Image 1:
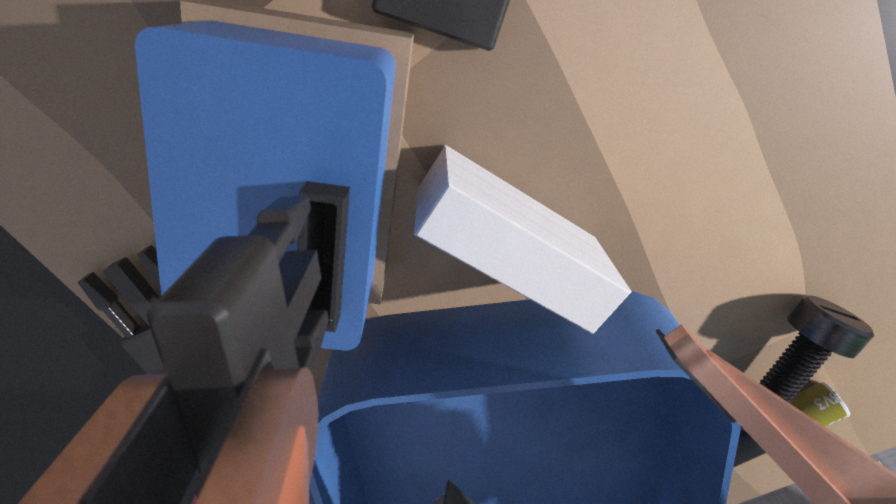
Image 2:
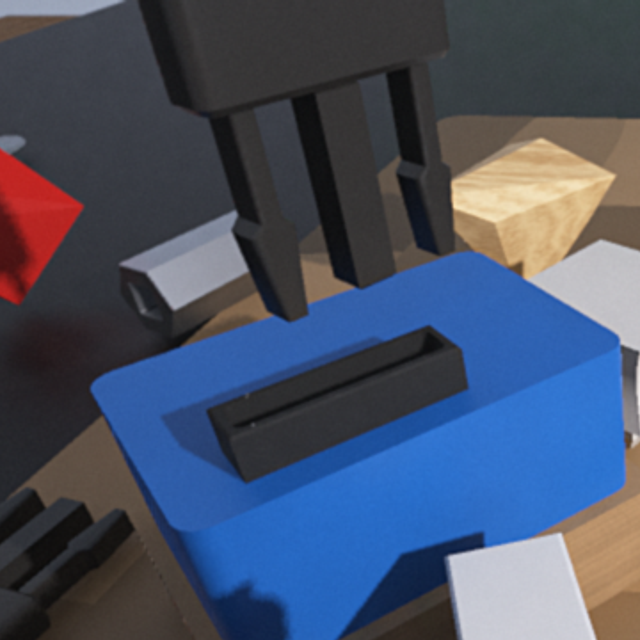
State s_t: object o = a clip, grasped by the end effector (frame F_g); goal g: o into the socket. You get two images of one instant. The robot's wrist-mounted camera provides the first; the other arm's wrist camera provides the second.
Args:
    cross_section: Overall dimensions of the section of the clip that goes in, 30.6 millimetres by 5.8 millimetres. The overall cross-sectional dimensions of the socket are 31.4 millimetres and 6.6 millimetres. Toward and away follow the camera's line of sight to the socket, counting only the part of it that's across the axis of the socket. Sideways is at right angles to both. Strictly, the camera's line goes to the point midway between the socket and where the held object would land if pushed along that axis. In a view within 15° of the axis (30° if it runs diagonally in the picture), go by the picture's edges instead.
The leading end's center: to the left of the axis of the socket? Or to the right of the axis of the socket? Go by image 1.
Left
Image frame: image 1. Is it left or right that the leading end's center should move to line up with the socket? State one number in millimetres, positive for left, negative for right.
-2.9
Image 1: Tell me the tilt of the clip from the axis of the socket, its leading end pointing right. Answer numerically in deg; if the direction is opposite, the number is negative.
+1
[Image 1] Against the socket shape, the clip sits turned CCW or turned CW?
CCW
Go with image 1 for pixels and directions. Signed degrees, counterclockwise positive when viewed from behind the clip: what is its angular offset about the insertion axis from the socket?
+11
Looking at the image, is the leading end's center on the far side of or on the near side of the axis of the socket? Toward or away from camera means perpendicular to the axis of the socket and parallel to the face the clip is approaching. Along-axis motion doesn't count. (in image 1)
Near side
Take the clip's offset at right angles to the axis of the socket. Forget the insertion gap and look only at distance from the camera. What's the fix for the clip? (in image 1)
Move it away from the camera.
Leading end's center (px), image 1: [304, 263]
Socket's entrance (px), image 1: [318, 267]
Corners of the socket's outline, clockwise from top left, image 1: [305, 199], [337, 204], [329, 327], [301, 324]
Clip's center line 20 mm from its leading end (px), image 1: [275, 319]
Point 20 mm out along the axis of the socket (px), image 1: [297, 318]
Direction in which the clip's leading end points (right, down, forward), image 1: [-0.01, -0.43, 0.90]
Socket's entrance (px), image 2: [338, 376]
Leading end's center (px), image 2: [366, 278]
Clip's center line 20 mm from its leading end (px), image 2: [332, 125]
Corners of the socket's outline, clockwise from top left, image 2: [218, 408], [426, 329], [448, 346], [236, 430]
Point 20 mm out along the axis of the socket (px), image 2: [300, 239]
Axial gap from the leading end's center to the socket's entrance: 12.0 mm
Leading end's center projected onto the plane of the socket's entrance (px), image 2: [384, 355]
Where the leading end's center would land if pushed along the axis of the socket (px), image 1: [316, 237]
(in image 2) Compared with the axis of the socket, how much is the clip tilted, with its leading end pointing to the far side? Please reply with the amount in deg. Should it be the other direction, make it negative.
-1
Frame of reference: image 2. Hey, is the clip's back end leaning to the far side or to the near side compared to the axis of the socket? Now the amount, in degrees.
1° to the far side
